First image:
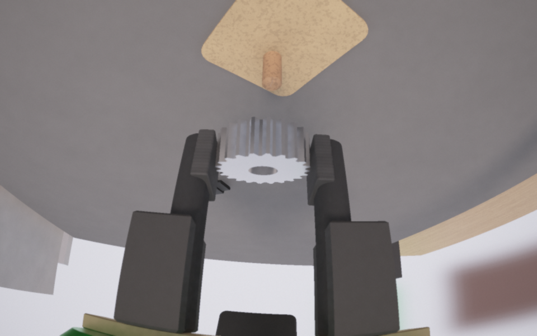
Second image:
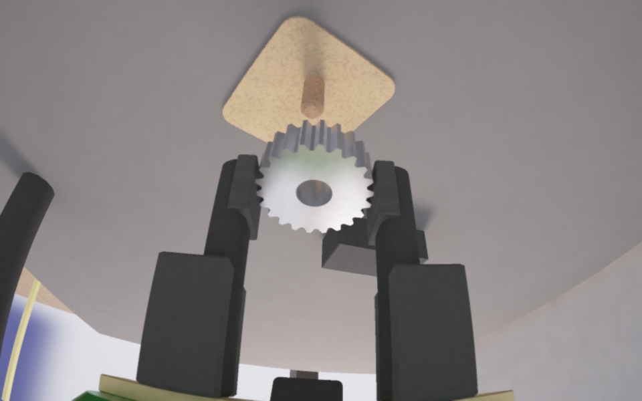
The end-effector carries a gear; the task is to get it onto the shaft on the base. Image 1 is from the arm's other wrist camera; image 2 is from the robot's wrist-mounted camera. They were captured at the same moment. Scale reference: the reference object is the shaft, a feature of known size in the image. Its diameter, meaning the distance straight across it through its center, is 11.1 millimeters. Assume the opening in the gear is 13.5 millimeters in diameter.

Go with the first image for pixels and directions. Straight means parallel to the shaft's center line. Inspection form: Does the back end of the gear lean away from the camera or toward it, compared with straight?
The back end leans 9° away from the camera.
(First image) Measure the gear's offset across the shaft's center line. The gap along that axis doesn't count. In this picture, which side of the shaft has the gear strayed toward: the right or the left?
It has strayed toward the left.
